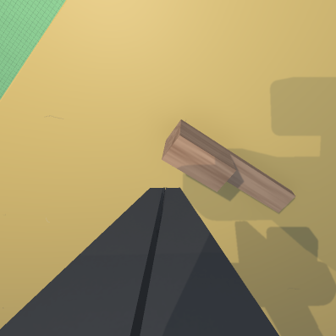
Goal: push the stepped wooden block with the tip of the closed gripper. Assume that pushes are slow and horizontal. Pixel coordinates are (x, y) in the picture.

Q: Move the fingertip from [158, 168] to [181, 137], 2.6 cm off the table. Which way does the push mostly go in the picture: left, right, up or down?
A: up

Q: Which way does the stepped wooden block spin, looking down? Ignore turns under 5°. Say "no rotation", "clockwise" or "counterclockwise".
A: clockwise
